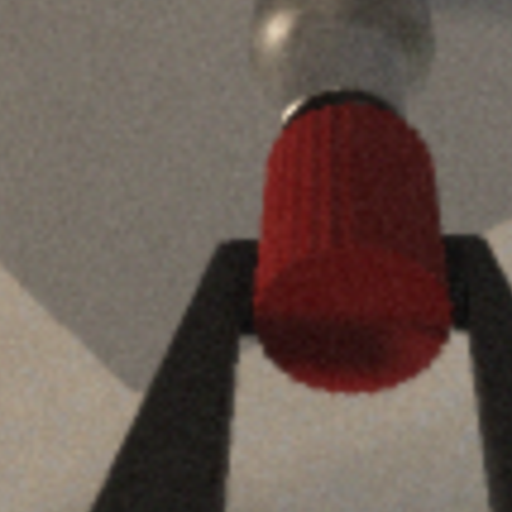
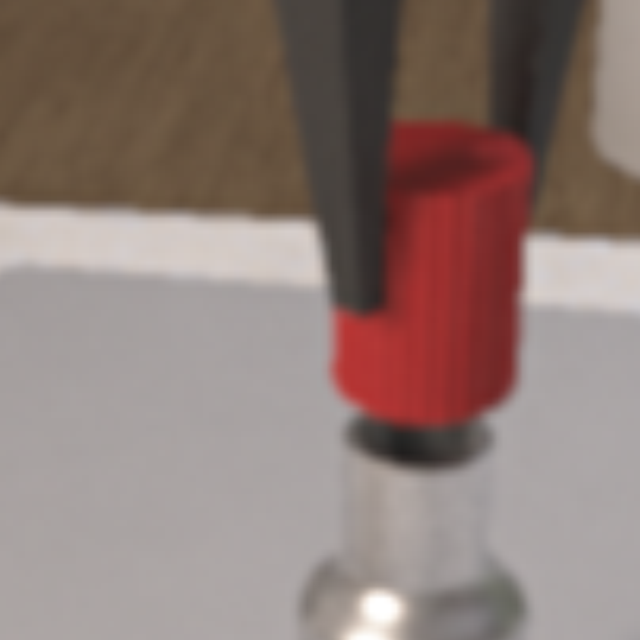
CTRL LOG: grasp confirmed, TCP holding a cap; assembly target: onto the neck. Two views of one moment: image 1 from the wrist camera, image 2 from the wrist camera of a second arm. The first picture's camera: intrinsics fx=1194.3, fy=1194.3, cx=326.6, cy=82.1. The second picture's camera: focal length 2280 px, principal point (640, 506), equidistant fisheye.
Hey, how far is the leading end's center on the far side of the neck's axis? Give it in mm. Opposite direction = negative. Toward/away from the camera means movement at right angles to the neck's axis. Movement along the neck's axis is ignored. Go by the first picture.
0.1
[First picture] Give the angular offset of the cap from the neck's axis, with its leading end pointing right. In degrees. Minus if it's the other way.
0
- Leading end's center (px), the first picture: (349, 174)
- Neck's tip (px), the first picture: (343, 143)
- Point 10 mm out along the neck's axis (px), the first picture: (343, 181)
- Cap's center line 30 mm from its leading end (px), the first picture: (352, 312)
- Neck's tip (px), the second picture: (418, 433)
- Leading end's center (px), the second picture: (425, 378)
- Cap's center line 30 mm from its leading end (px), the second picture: (432, 170)
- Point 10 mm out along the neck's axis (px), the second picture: (420, 367)
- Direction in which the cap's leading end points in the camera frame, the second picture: [-0.08, 0.85, 0.52]
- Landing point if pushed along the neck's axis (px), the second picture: (423, 430)
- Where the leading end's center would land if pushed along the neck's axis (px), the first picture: (349, 143)
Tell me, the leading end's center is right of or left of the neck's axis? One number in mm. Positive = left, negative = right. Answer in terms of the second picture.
-0.6
